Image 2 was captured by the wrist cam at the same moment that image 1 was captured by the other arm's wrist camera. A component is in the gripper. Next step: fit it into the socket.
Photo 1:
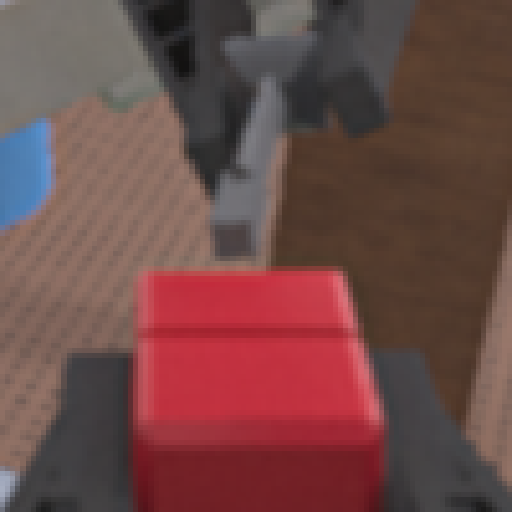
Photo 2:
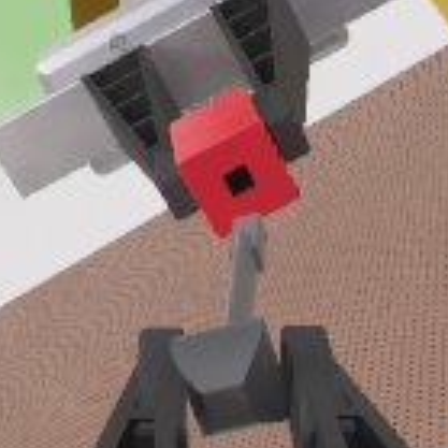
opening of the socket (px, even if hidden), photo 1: (238, 363)
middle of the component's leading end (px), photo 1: (232, 241)
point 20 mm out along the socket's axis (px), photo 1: (227, 268)
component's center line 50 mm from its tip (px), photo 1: (281, 73)
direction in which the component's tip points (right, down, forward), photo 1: [-0.17, 0.30, -0.94]
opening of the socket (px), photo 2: (239, 180)
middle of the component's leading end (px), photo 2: (250, 226)
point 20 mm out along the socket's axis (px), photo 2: (253, 219)
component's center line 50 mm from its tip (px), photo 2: (229, 397)
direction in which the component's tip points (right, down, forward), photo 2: [0.11, -0.33, 0.94]
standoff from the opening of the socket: 24.5 mm
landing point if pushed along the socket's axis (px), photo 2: (233, 178)
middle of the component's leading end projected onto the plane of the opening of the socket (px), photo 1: (246, 353)

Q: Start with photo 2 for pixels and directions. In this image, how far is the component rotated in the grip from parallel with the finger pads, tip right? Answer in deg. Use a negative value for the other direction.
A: 7.3

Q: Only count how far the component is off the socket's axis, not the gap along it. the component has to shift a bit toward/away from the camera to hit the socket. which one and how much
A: away, 0.9 mm

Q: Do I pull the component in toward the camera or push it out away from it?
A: Push it out away from the camera, 0.9 mm.

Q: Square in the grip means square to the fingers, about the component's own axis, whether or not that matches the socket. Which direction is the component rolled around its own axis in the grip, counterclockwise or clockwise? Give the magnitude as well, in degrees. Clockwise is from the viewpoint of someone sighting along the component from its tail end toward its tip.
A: counterclockwise, 17.8°

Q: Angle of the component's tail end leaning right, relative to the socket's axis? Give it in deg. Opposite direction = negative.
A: -10.4

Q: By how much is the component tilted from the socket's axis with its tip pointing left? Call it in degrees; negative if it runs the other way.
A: -10.4

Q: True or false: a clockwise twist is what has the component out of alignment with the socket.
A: True

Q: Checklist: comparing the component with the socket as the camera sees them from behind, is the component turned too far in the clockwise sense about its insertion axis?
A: Yes
